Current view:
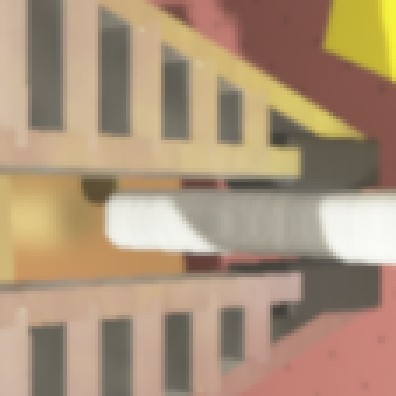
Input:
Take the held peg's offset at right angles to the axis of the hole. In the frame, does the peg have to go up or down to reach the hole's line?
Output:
It has to go up in the frame.
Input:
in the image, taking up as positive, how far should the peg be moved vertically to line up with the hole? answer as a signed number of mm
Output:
+6.7 mm
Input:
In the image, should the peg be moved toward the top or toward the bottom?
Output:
Top
